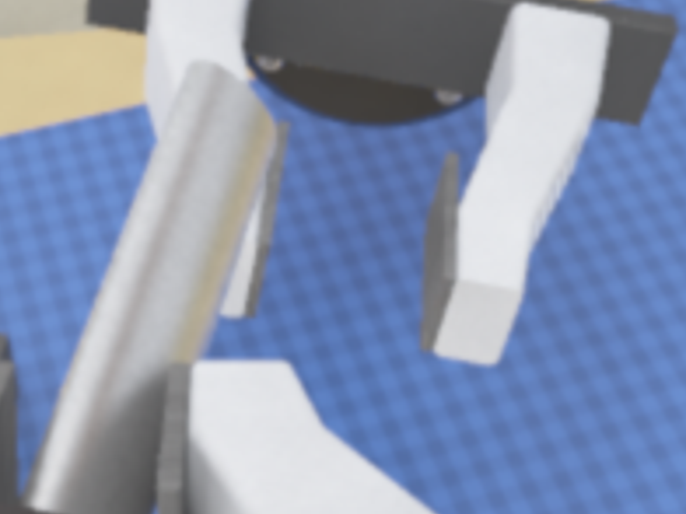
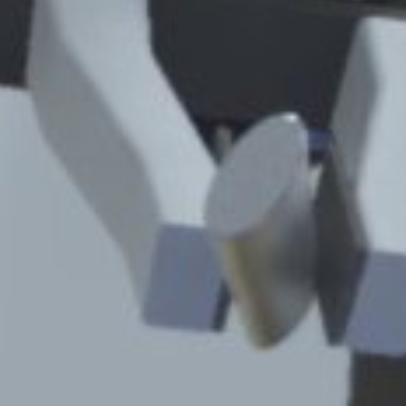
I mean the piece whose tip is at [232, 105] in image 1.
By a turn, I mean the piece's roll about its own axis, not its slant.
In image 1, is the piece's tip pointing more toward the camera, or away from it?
Away
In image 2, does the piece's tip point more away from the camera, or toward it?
Toward
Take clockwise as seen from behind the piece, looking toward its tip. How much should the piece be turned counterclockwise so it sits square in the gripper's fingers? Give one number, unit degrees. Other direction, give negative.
-31
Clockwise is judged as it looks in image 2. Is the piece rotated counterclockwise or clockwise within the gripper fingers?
Clockwise
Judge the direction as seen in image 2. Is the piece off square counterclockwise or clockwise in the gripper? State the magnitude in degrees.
31° clockwise
